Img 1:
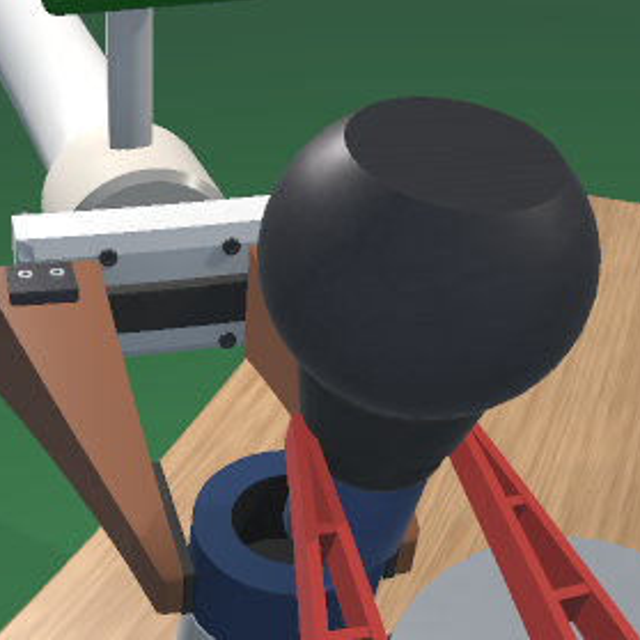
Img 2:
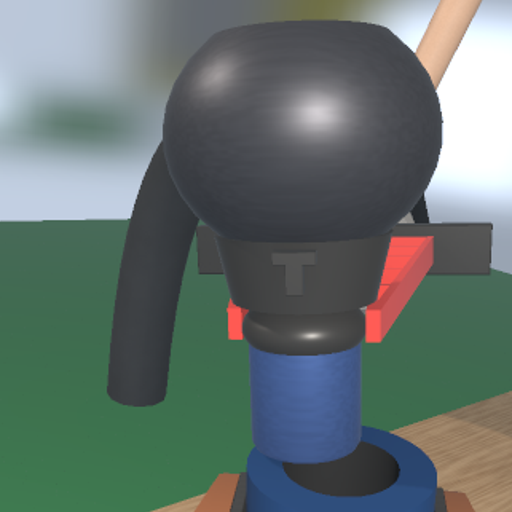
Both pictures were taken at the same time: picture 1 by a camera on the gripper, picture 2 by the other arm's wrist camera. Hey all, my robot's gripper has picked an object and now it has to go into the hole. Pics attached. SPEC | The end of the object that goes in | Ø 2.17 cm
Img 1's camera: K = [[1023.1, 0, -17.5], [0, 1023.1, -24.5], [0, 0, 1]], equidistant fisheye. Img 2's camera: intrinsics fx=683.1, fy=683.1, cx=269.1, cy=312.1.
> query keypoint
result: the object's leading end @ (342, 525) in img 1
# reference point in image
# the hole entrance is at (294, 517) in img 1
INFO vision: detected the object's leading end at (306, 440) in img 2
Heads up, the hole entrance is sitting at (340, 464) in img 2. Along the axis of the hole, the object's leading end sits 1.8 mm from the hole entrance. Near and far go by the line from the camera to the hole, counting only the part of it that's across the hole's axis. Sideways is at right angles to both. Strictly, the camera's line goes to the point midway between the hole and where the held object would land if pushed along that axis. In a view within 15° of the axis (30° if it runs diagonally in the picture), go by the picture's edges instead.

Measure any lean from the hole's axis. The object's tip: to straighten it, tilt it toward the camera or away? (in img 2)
Away, by 4°.

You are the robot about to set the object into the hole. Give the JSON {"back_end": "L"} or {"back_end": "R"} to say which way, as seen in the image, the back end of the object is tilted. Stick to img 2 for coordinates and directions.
{"back_end": "L"}

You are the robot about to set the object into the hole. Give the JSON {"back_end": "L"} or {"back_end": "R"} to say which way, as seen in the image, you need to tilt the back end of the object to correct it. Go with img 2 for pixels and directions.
{"back_end": "R"}

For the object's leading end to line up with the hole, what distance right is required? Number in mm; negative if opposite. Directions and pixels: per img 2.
7.0

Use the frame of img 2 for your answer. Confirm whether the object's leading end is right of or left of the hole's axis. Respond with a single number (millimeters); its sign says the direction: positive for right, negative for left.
-7.0

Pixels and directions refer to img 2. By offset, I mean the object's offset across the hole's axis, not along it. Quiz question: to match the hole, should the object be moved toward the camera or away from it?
Toward it

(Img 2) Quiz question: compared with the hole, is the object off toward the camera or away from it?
Away from it

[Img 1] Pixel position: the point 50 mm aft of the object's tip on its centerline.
(415, 304)

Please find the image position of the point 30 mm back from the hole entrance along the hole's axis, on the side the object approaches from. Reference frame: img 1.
(317, 392)

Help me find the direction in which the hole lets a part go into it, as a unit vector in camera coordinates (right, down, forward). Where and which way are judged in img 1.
[0.04, 0.96, 0.29]

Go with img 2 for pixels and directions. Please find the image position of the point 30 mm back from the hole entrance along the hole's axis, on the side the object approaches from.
(348, 316)

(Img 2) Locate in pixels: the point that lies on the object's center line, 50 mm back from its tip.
(302, 187)

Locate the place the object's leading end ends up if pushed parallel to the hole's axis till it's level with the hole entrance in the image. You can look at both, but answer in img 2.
(305, 448)

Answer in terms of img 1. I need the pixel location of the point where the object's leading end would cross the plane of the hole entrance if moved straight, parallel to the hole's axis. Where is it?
(341, 532)

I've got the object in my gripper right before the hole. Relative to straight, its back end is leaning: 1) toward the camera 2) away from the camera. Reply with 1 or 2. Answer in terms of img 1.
1

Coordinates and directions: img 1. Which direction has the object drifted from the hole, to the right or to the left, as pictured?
It has drifted to the right.
